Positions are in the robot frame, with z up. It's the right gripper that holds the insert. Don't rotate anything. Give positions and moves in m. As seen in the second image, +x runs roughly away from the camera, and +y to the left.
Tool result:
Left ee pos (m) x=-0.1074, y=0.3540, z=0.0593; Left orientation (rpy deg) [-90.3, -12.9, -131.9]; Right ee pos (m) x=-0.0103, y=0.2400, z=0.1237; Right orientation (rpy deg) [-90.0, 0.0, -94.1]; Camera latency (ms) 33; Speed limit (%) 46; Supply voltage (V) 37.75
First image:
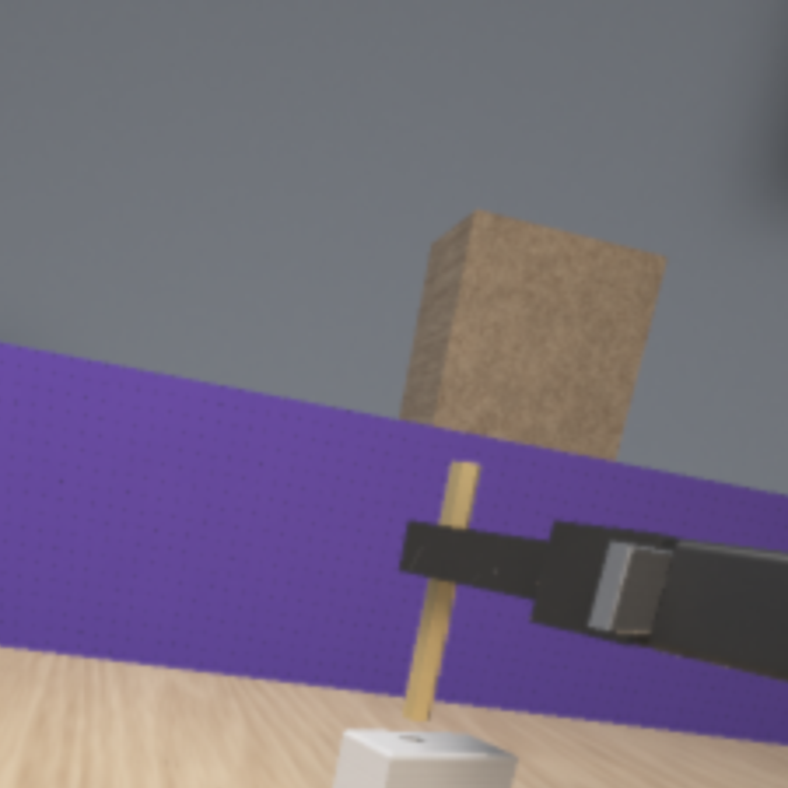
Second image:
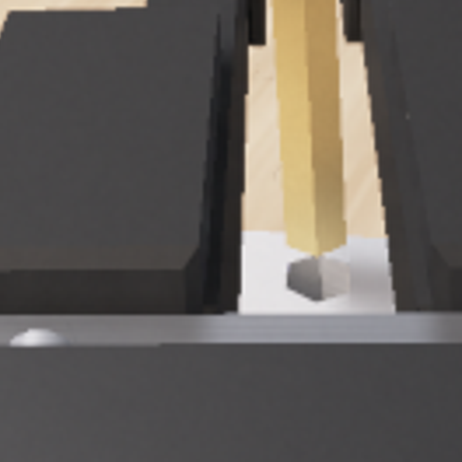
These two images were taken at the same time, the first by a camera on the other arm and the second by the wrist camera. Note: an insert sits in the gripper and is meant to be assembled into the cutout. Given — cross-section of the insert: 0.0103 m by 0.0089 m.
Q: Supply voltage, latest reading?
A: 37.75 V
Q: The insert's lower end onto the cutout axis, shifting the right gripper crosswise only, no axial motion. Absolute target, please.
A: x=-0.0104, y=0.2400, z=0.1237
